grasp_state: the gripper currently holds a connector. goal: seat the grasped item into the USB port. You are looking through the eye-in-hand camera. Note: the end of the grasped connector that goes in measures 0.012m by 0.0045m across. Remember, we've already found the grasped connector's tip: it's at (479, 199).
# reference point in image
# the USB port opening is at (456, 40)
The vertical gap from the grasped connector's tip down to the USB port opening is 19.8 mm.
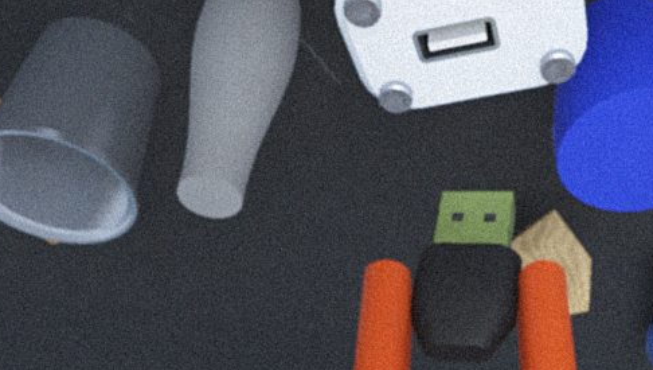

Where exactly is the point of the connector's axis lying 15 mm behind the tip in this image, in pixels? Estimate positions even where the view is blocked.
(468, 272)
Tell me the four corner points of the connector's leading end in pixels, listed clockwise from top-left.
(442, 190), (513, 190), (515, 208), (446, 208)
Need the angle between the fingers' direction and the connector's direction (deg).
9°
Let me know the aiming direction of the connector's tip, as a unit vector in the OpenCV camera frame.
[0.12, -0.83, 0.54]
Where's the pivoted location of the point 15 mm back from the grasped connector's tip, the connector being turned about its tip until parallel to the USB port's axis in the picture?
(481, 271)
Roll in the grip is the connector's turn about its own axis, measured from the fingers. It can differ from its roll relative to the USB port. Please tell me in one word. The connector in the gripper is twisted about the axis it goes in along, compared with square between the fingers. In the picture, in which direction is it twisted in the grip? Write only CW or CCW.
CCW
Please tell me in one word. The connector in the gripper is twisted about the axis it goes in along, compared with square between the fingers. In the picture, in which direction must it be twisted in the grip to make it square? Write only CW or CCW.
CW
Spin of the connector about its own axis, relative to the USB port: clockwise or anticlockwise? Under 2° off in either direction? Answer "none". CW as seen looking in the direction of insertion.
clockwise
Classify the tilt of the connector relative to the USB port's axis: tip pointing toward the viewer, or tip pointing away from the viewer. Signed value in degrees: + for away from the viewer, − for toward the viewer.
-1
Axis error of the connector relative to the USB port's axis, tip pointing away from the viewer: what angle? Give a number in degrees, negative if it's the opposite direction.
-1
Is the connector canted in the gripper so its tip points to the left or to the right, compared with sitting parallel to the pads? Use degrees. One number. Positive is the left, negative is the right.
-7
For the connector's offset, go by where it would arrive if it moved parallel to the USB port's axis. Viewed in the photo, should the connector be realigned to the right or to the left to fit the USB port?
Left
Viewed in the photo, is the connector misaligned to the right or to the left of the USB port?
Right
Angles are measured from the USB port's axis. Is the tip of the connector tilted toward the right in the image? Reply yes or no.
yes
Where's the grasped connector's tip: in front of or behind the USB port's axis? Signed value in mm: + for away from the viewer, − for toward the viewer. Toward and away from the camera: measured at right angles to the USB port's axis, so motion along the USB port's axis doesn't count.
16.9
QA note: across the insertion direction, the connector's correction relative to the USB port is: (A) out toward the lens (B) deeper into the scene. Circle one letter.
A
